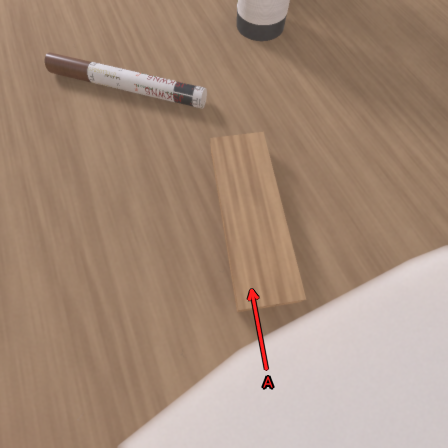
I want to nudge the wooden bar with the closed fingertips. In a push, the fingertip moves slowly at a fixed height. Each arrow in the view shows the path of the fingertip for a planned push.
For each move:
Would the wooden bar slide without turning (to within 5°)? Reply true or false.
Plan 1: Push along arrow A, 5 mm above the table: true
